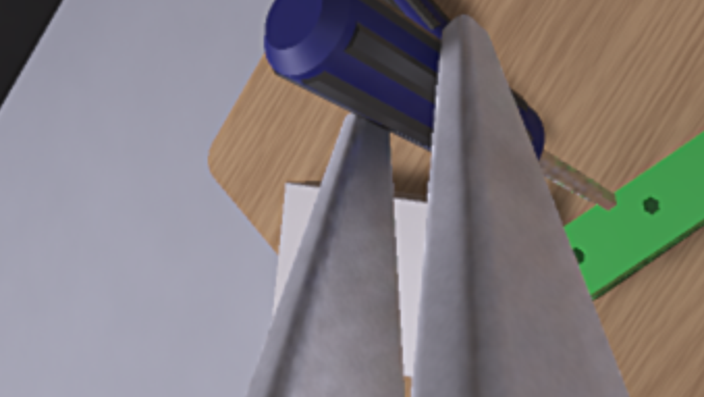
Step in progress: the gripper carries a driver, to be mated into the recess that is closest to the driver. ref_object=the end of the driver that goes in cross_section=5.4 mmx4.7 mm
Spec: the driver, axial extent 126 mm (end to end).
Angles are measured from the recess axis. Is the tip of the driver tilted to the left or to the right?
The tip is tilted to the right.
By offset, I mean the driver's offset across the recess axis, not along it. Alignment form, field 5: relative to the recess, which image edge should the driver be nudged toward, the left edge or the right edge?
Right edge
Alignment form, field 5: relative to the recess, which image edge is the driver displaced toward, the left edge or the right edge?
Left edge
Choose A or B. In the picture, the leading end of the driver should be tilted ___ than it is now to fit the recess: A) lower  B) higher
B
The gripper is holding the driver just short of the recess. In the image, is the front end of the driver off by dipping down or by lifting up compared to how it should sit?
down
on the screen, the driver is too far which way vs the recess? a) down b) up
a
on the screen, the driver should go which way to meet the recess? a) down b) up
b
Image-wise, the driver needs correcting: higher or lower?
Higher
